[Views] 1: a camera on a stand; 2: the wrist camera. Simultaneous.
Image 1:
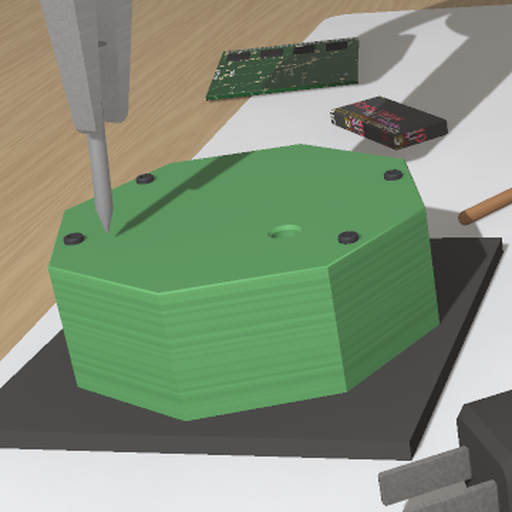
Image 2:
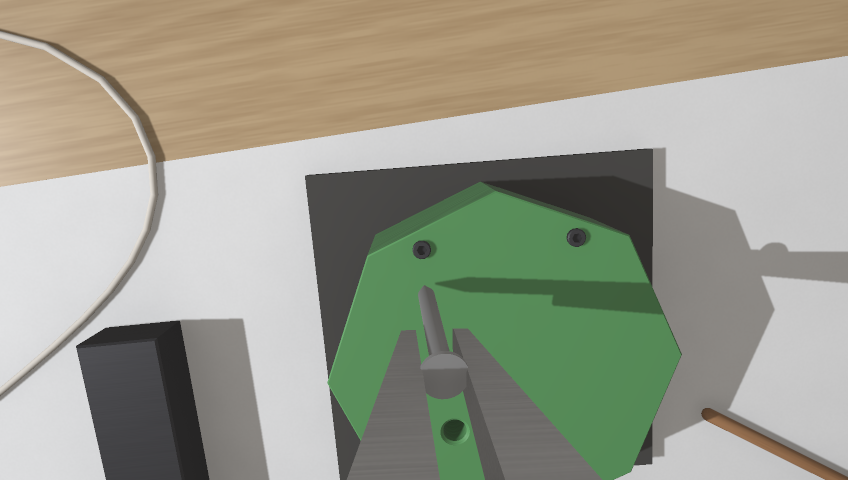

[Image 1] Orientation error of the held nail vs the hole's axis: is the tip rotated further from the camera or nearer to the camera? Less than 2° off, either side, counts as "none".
none

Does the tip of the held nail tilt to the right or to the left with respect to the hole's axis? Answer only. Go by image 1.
Left

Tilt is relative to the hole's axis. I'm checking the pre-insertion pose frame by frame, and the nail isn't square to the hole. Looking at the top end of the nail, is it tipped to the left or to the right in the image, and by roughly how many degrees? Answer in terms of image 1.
To the right, about 6°

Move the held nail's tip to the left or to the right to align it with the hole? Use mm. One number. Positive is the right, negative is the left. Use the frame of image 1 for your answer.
37

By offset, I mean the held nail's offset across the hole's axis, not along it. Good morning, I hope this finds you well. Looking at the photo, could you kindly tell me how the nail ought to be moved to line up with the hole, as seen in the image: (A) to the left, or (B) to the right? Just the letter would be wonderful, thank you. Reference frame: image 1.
B

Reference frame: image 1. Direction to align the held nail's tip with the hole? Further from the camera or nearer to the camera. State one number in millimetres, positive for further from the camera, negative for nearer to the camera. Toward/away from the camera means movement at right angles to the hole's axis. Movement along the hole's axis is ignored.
-14

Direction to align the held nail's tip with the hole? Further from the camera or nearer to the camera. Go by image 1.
Nearer

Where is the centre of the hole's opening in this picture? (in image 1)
(284, 231)

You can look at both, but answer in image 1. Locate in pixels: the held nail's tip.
(107, 232)

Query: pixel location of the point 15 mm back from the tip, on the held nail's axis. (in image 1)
(100, 168)

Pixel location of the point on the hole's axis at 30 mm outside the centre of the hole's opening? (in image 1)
(262, 100)

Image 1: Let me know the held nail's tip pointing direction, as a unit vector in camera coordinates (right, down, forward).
[-0.01, 0.93, 0.37]

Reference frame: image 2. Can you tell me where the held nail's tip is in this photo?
(424, 286)

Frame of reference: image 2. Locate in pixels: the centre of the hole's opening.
(455, 431)

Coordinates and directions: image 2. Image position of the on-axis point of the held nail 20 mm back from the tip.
(432, 320)

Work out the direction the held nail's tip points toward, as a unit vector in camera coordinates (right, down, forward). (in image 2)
[-0.08, -0.27, 0.96]

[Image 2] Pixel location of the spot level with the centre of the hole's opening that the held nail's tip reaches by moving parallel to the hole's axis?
(424, 283)

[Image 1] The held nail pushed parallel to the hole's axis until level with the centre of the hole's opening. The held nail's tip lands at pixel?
(109, 241)
